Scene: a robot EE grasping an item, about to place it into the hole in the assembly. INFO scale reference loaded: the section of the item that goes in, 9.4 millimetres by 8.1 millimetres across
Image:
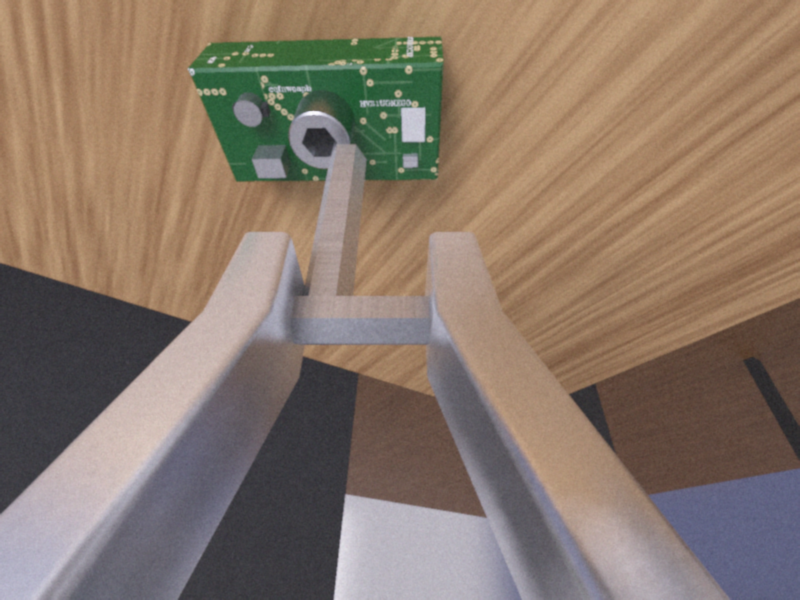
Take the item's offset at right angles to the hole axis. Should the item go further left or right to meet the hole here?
left
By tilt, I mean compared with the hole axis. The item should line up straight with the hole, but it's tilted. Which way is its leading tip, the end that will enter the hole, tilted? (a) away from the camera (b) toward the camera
a
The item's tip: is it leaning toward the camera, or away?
away
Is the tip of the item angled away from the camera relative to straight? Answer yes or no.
yes
